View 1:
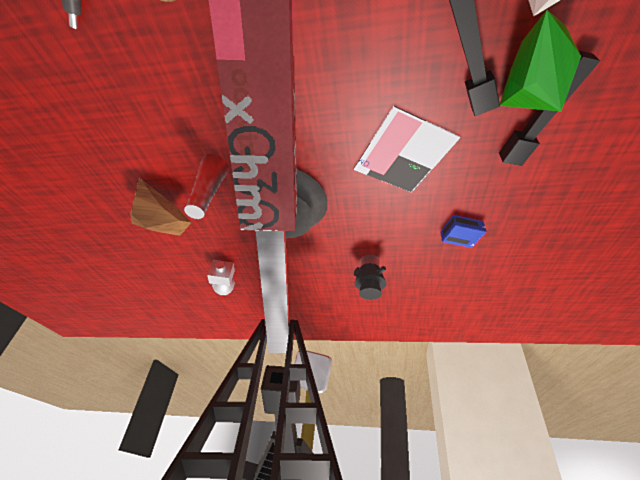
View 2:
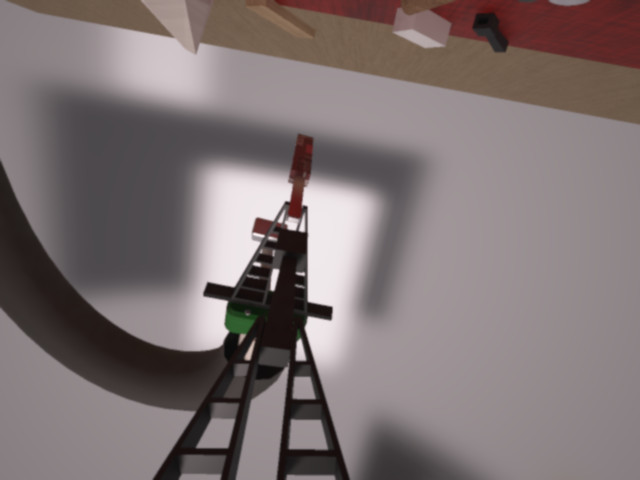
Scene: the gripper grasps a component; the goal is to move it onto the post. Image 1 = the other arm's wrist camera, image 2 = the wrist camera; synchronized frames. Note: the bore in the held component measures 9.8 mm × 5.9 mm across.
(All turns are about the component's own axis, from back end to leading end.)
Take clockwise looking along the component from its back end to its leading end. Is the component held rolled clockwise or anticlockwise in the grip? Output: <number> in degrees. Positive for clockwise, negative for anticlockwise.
9
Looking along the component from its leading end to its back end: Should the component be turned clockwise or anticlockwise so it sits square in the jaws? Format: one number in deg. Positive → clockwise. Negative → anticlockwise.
9
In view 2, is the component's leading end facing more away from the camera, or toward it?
away
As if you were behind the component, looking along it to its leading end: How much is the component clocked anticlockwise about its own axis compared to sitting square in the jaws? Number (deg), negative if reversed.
-9
